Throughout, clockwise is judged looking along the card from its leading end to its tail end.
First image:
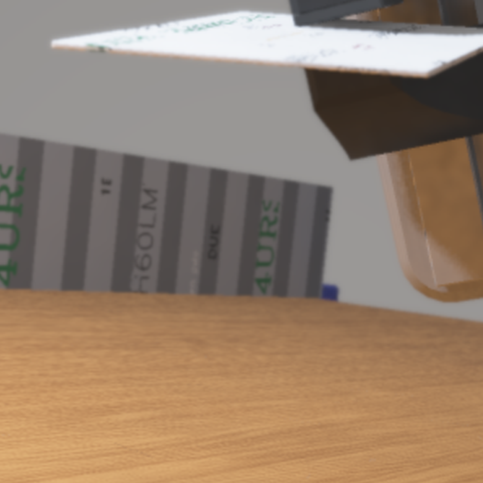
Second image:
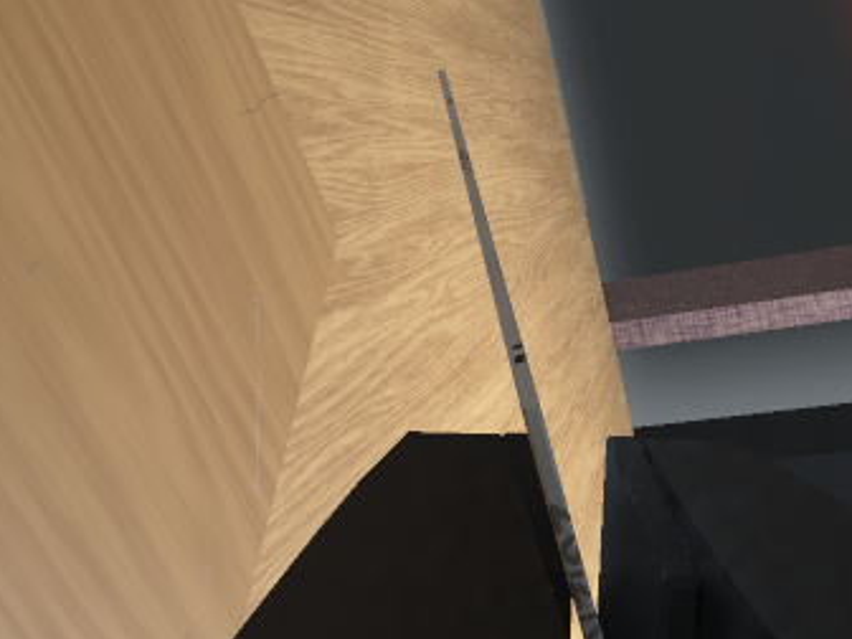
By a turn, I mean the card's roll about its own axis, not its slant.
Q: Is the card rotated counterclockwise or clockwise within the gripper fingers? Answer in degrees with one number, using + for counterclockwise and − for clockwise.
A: -16.5
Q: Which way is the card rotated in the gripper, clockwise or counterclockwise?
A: clockwise
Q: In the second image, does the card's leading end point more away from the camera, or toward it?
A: away
